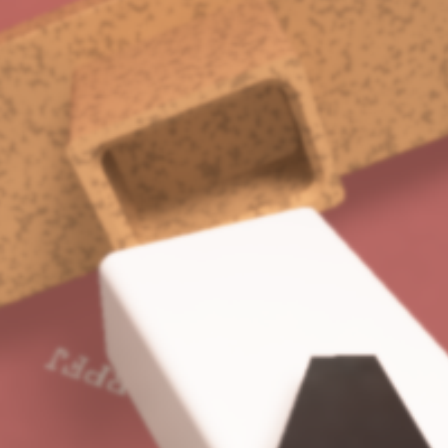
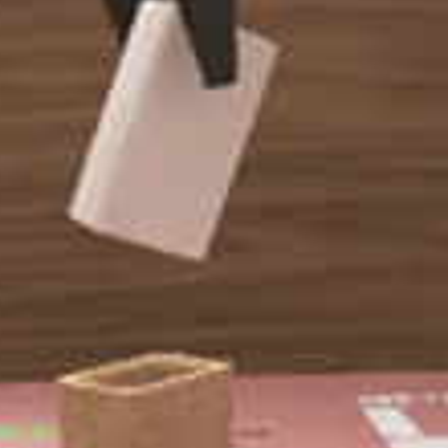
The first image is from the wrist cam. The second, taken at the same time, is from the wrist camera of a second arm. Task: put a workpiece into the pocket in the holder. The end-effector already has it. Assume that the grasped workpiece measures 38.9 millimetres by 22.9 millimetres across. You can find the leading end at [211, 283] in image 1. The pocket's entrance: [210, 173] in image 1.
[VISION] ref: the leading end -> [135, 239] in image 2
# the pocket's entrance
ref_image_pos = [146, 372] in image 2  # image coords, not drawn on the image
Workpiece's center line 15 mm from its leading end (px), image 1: [248, 335]
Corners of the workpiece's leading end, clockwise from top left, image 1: [101, 257], [311, 207], [304, 306], [111, 359]
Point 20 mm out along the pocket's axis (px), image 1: [219, 213]
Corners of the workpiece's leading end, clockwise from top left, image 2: [68, 216], [169, 245], [202, 261], [97, 231]
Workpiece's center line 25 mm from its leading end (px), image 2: [162, 161]
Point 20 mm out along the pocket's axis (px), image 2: [144, 309]
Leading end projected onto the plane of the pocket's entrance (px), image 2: [140, 375]
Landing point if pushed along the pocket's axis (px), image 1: [193, 188]
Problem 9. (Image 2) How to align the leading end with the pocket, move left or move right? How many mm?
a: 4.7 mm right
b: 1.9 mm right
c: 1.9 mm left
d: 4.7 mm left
b
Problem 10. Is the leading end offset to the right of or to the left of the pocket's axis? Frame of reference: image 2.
Left
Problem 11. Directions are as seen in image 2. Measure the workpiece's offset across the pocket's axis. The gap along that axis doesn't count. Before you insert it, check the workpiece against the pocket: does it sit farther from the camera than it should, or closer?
Closer
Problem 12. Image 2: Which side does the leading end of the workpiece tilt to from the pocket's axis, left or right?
Left
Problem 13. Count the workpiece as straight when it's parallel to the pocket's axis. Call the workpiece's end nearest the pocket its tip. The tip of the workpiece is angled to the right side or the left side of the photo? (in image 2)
It is angled to the left side.
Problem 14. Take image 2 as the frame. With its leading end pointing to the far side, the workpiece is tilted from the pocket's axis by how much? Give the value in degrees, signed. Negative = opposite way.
0
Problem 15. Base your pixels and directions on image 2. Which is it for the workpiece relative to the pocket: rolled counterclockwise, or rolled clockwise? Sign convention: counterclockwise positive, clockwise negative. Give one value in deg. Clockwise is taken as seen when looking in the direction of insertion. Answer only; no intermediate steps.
-19
